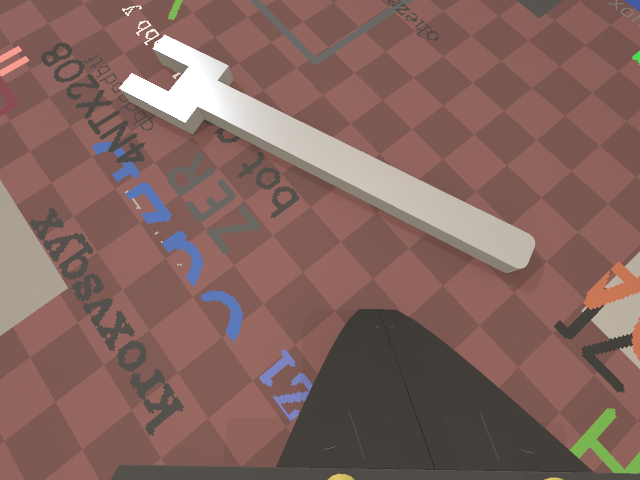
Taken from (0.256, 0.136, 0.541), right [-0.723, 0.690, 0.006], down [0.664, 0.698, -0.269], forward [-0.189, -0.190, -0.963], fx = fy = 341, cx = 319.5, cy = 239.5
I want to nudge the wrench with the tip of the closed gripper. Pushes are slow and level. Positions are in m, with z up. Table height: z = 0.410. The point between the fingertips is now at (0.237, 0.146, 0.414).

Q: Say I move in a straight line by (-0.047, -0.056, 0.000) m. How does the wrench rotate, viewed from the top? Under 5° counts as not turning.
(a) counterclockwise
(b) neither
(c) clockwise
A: a

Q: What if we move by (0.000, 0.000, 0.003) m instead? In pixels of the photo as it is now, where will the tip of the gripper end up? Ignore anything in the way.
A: (377, 317)
